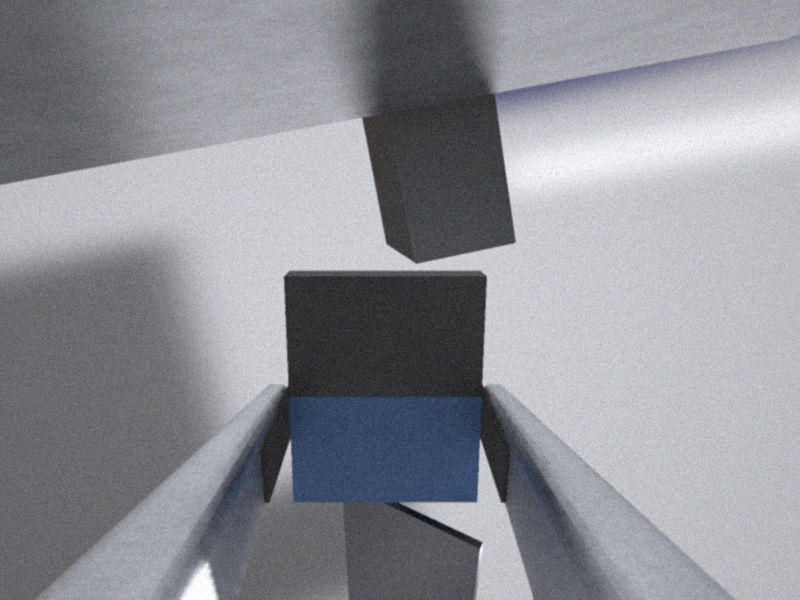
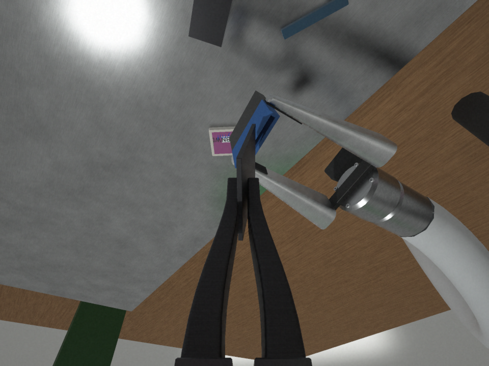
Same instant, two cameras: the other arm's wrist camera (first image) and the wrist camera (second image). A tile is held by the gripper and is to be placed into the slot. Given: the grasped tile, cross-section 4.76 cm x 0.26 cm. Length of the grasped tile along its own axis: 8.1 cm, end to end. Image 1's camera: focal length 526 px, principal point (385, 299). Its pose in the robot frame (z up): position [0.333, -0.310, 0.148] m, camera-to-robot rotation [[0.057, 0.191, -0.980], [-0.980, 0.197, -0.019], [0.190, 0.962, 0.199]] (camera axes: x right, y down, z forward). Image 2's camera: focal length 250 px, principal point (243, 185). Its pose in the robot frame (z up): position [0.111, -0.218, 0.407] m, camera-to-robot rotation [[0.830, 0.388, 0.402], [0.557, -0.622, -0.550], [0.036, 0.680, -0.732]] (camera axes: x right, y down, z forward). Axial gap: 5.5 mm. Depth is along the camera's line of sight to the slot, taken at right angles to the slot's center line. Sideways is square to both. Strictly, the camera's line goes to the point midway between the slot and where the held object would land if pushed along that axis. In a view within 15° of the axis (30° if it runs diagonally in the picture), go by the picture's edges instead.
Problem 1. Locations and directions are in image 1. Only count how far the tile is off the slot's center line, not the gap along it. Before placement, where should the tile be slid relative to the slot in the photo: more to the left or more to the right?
It should be slid more to the left.
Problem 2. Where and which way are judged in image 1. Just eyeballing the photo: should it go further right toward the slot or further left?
It should go further left.
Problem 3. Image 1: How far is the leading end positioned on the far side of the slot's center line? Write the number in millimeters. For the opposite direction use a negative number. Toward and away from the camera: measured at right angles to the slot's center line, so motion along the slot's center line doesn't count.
-1
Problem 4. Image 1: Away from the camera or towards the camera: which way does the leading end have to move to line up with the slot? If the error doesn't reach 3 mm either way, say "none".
none
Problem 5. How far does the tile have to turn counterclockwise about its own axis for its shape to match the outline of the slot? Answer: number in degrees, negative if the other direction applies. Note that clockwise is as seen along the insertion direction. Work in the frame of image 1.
-30.4
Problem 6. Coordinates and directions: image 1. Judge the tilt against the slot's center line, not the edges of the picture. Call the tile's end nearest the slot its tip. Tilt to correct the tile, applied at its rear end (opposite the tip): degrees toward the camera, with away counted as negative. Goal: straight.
15.9°
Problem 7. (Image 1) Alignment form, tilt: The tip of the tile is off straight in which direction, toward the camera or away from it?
The tip is off straight by 15.9° toward the camera.
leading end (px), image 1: (408, 510)
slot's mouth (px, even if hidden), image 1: (385, 493)
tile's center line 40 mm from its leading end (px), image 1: (406, 590)
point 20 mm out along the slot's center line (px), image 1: (385, 550)
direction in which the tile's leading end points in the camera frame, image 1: [0.00, -0.88, -0.48]
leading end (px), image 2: (253, 153)
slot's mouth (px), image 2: (256, 143)
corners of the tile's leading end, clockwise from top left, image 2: (252, 123), (255, 123), (255, 181), (252, 180)
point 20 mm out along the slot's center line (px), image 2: (260, 154)
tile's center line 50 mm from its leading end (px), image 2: (246, 178)
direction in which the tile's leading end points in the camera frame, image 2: [0.12, -0.42, 0.90]
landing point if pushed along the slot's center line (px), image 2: (252, 150)
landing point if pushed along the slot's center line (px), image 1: (408, 494)
